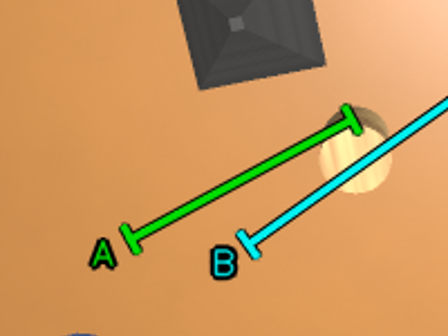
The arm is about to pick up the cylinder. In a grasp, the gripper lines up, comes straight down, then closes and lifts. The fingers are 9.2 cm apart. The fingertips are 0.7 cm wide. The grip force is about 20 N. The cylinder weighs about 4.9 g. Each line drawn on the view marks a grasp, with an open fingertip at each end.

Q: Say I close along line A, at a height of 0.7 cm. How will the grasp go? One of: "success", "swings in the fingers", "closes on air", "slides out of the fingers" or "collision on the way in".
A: collision on the way in
